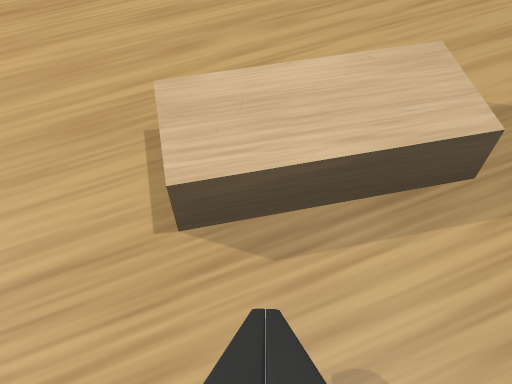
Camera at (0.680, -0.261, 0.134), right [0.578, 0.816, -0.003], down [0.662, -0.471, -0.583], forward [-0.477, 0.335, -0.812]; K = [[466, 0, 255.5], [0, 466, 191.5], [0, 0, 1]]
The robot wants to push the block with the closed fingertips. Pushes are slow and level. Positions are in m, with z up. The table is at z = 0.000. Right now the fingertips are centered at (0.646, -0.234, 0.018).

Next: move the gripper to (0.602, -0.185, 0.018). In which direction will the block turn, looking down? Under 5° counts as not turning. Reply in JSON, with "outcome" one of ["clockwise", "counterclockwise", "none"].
{"outcome": "clockwise"}

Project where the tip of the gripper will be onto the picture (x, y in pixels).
(307, 132)

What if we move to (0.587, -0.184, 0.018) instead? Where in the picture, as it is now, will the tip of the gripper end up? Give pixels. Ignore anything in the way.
(282, 106)

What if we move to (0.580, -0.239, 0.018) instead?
(131, 164)

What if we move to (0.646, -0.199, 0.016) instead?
(364, 251)

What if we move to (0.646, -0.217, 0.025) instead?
(318, 271)

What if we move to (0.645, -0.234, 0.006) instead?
(263, 332)
